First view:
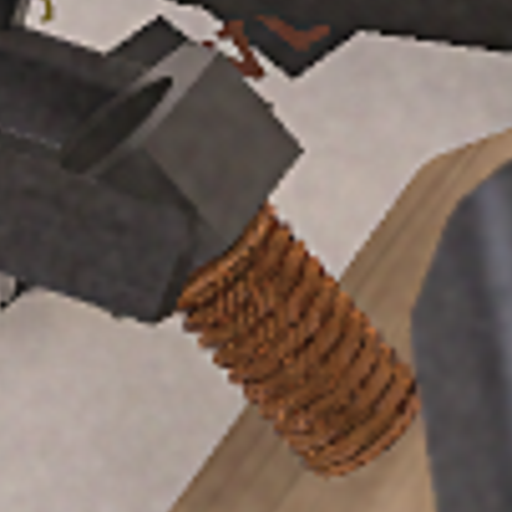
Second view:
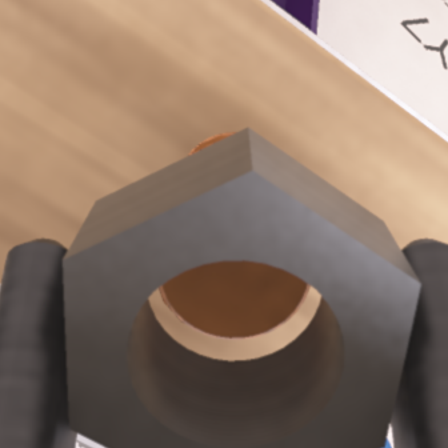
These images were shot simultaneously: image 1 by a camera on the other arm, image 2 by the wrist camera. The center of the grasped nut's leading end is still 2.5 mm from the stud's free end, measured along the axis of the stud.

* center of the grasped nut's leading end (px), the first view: [193, 227]
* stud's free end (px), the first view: [209, 245]
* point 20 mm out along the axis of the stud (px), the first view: [86, 102]
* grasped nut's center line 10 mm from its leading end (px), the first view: [132, 156]
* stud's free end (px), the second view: [234, 273]
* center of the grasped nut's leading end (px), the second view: [234, 284]
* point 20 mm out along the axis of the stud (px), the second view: [234, 388]
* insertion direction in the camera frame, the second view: [0.00, -0.45, 0.89]
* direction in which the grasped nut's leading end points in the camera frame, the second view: [-0.01, -0.45, 0.89]
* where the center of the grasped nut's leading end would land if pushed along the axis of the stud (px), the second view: [234, 273]
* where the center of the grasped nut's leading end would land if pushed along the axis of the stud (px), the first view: [208, 245]
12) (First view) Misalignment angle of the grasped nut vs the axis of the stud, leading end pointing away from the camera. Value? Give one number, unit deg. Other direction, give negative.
0
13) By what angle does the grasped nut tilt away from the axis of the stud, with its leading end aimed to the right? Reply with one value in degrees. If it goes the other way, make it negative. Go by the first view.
0
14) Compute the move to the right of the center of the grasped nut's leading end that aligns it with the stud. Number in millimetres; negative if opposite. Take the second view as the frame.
0.0
